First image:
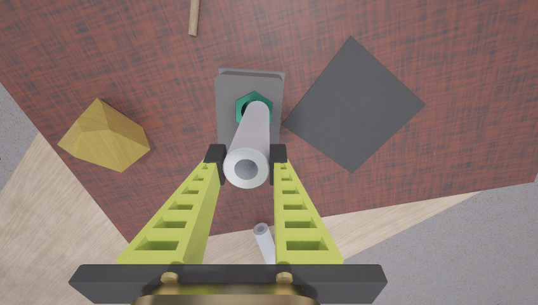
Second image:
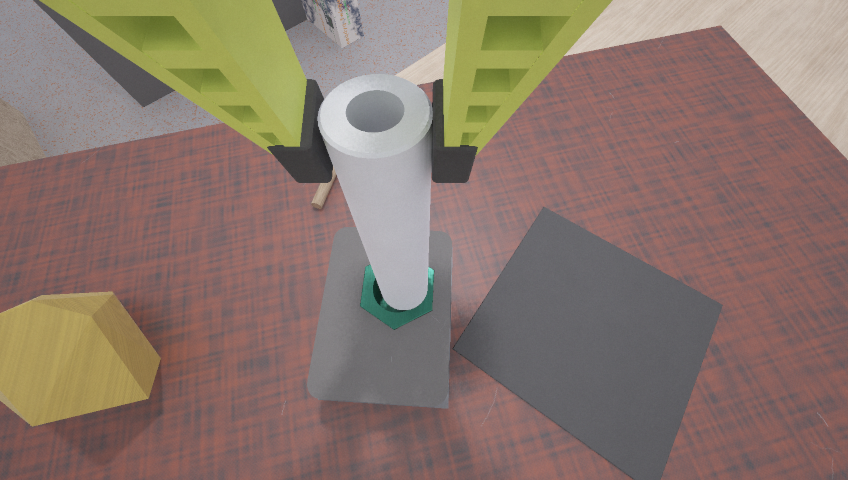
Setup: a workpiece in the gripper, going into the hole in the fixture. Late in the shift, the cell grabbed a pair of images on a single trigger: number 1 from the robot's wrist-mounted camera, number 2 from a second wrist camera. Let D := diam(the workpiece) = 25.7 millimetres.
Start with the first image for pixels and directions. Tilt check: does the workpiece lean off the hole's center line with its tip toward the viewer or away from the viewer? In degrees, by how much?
away, 2.8°
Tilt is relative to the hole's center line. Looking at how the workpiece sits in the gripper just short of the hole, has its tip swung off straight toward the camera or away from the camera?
Its tip has swung 2.8° away from the camera.
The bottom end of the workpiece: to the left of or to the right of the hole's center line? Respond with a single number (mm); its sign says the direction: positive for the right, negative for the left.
4
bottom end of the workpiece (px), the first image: (257, 112)
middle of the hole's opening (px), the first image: (253, 112)
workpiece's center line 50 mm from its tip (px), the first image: (254, 127)
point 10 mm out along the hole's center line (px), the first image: (253, 115)
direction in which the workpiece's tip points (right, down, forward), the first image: [0.00, -0.42, 0.91]
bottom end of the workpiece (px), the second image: (404, 287)
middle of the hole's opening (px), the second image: (397, 287)
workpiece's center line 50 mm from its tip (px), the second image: (398, 249)
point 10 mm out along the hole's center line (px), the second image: (396, 282)
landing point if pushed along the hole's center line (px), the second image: (404, 287)
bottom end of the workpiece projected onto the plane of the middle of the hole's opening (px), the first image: (257, 112)
